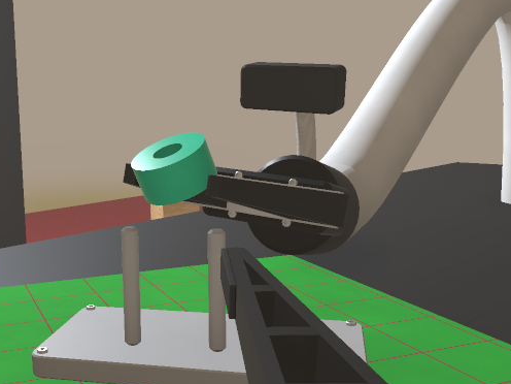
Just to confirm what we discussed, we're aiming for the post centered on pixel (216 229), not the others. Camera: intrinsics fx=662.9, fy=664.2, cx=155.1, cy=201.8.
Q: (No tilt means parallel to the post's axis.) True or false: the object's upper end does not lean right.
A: true

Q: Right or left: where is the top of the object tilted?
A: left

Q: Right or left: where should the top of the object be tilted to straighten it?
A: right

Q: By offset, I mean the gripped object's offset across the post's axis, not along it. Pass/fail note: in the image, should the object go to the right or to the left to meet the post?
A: To the right

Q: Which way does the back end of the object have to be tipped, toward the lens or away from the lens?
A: Away from the lens

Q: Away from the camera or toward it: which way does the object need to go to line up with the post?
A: toward

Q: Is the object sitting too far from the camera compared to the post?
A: Yes

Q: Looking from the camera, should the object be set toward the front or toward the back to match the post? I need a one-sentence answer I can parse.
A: It should be set toward the front.
